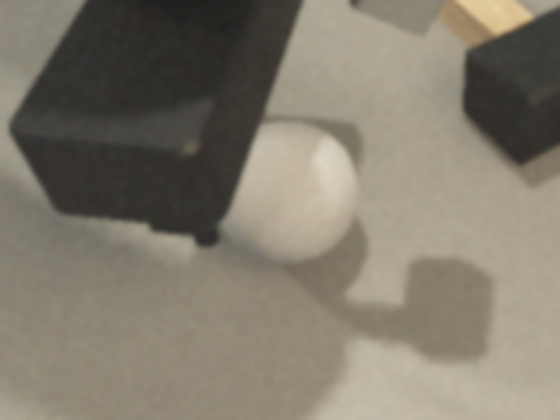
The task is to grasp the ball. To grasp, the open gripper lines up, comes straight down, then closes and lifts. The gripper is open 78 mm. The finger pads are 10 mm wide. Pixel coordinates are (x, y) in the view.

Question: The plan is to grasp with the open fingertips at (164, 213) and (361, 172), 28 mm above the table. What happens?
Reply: It's held firmly, and lifts cleanly.
